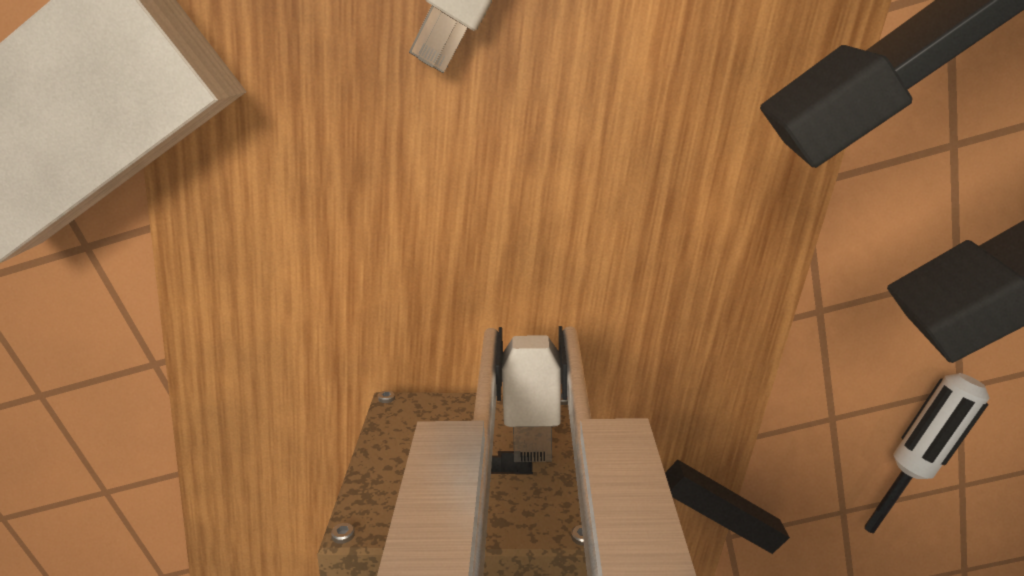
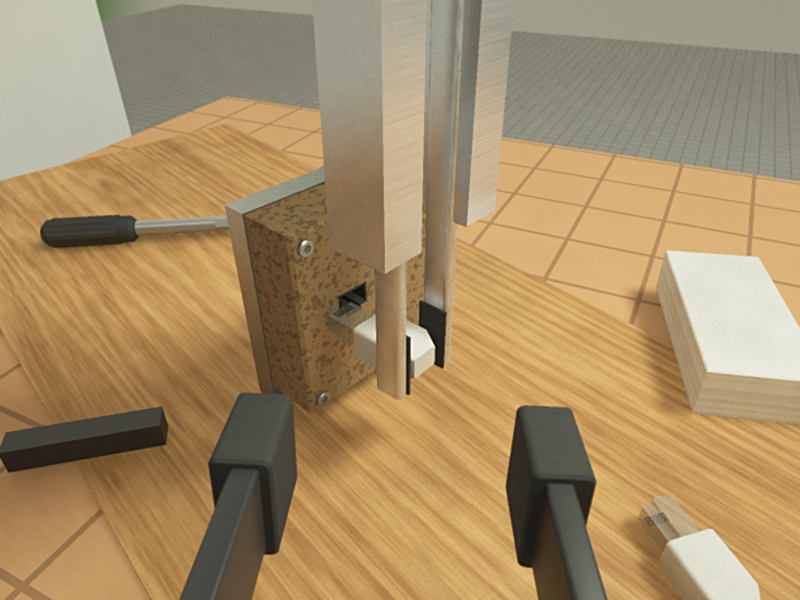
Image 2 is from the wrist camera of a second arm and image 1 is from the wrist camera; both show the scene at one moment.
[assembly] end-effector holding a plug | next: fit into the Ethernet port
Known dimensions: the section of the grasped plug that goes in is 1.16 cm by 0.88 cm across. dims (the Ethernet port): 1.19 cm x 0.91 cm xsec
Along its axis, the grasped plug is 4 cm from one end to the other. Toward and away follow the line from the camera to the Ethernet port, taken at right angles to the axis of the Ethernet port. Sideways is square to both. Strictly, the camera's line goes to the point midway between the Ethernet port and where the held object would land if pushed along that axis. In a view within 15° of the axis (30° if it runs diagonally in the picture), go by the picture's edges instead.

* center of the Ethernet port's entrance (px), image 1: (509, 464)
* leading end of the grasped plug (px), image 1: (532, 455)
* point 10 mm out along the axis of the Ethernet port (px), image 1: (510, 437)
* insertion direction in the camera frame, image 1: [-0.02, 0.92, 0.39]
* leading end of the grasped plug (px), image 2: (339, 316)
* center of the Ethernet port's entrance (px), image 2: (353, 298)
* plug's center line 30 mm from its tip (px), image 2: (401, 349)
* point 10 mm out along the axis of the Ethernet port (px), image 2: (371, 309)
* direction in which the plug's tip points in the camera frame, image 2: [-0.75, -0.36, 0.55]
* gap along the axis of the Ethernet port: 0.4 mm
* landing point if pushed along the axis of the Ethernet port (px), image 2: (339, 315)
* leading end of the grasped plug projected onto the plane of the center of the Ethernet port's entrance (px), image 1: (532, 456)

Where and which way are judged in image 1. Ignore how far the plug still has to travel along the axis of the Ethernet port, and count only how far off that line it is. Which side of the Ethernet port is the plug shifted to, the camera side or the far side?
The far side, 4.2 mm.

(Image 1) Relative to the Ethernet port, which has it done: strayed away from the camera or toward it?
away

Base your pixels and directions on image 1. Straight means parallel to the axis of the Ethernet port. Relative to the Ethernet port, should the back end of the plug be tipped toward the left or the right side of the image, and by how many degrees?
Toward the right side, 3 degrees

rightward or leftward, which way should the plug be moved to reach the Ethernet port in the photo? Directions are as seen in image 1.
leftward

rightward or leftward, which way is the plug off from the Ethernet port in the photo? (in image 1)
rightward
